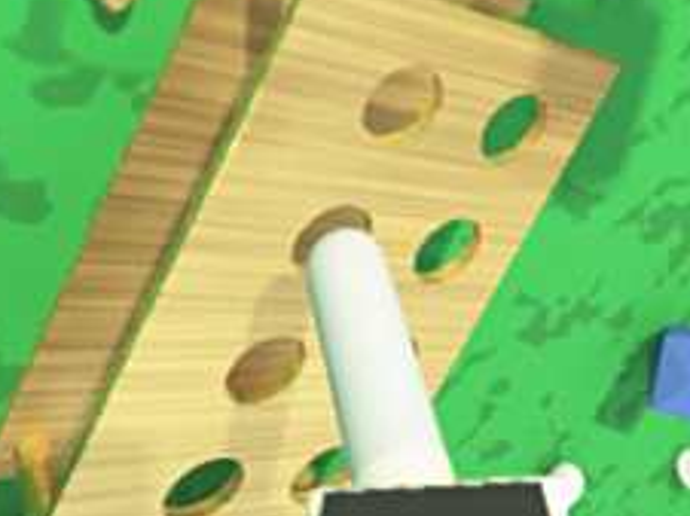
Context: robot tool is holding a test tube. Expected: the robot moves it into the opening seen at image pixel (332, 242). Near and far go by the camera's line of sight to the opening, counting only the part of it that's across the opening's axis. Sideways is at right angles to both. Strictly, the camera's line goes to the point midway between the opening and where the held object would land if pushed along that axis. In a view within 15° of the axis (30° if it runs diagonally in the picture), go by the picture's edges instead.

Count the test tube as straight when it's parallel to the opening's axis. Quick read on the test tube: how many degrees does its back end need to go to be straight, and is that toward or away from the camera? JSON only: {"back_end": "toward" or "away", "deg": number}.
{"back_end": "toward", "deg": 4}
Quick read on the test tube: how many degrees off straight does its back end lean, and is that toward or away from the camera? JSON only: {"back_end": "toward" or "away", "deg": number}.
{"back_end": "away", "deg": 4}
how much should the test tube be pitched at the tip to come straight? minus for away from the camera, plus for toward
-4°
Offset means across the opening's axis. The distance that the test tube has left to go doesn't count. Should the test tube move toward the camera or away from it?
away
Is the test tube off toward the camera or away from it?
toward
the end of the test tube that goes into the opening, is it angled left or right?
right
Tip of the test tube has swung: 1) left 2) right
2
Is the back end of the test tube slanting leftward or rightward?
It slants leftward.
